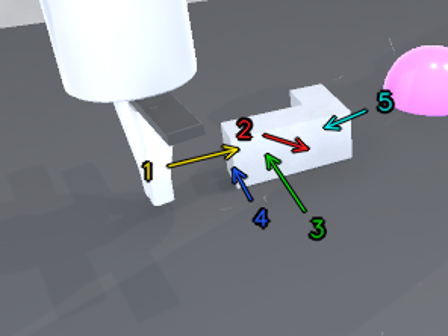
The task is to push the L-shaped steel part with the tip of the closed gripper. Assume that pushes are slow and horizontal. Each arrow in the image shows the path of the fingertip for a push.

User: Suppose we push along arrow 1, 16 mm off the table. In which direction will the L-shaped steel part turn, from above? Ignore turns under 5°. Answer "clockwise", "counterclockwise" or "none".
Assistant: none
